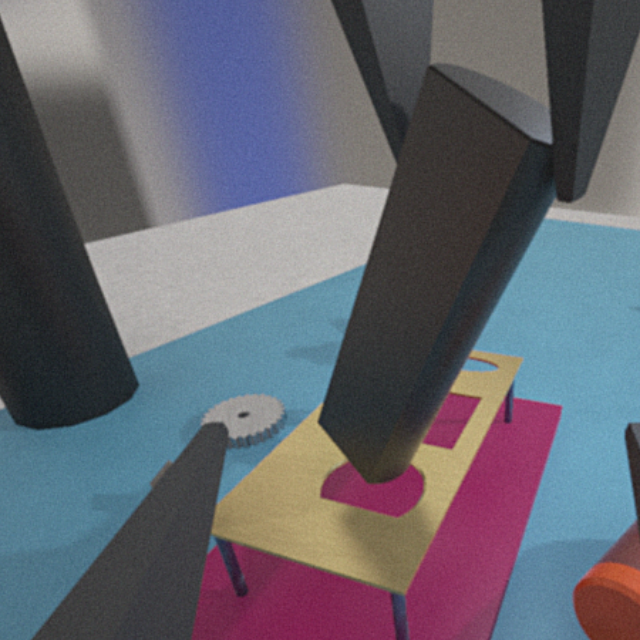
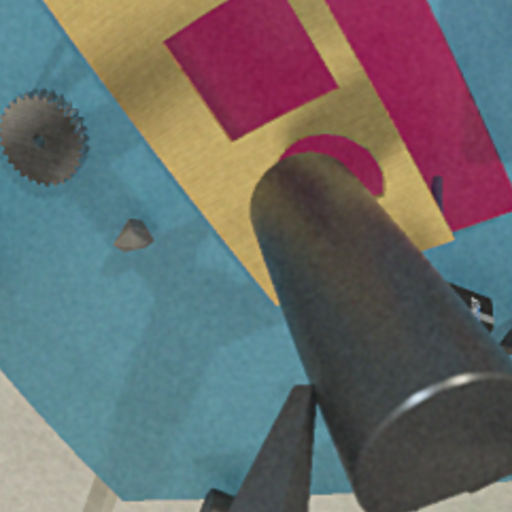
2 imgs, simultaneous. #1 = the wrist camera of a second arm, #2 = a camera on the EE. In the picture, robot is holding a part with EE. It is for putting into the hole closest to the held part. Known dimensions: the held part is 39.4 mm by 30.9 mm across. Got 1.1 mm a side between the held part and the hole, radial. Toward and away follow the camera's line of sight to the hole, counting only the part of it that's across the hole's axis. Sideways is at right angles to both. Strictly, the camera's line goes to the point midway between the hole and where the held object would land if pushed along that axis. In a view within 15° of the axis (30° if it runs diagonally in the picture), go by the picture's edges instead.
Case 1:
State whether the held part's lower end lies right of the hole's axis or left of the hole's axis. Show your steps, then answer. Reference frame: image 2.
Leading end at (305, 205), hole at (327, 185)
Gap along the axis ≈ 17.5 mm
Pushed straight in, it lands at (314, 180)
Its miss has a component of 14.1 px left
Scale that way ≈ 2.69 px/mm
Offset = 14.1 / 2.69 = 5.2 mm
=> left
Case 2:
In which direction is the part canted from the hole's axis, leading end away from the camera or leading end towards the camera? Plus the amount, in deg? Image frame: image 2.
away, 17 degrees
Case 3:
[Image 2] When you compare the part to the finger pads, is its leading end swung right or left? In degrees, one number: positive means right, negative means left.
-24
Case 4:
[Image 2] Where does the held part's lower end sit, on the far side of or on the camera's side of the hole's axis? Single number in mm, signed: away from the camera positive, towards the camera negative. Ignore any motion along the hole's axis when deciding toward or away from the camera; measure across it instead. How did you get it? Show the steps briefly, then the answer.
Image 2: leading end at (305, 205), hole at (327, 185)
Image 1: leading end at (364, 443), hole at (372, 485)
Let g be the gap along the axis, d the offset away from image 2's camera, and s the offset to the right in image 2
s ≈ -5.2 mm
In image 2 it looks 9.0 mm out along the axis: 0.53 g + 0.85 d + 0.02 s = 9.0
In image 1 it looks 16.6 mm out along the axis: 0.75 g - 0.13 d - 0.64 s = 16.6
Solving: g = 17.6 mm, d = -0.3 mm
=> -0.3
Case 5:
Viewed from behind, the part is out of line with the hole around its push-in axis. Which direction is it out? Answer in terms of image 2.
Clockwise
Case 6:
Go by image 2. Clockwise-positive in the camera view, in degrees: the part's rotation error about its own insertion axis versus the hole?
23°
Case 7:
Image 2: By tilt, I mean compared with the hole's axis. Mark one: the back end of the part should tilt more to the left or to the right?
left
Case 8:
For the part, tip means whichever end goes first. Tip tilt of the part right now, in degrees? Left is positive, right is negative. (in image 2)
+19°
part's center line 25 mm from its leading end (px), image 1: (382, 399)
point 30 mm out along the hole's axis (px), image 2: (313, 231)
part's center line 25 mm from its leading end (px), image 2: (322, 235)
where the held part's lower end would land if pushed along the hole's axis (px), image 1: (368, 477)
